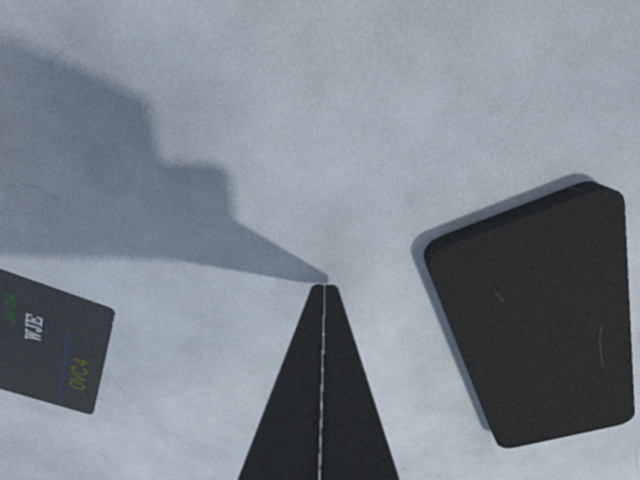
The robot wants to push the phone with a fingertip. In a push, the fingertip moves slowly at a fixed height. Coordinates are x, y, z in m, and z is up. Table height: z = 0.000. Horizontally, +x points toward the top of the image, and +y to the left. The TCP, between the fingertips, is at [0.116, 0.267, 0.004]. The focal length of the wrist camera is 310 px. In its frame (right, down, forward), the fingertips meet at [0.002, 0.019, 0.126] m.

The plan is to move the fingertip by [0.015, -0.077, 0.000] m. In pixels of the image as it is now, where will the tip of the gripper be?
[529, 258]

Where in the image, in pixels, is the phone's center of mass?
[539, 344]

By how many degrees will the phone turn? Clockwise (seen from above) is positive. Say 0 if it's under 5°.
24

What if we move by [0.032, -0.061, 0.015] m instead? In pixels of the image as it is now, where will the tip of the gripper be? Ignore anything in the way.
[521, 235]
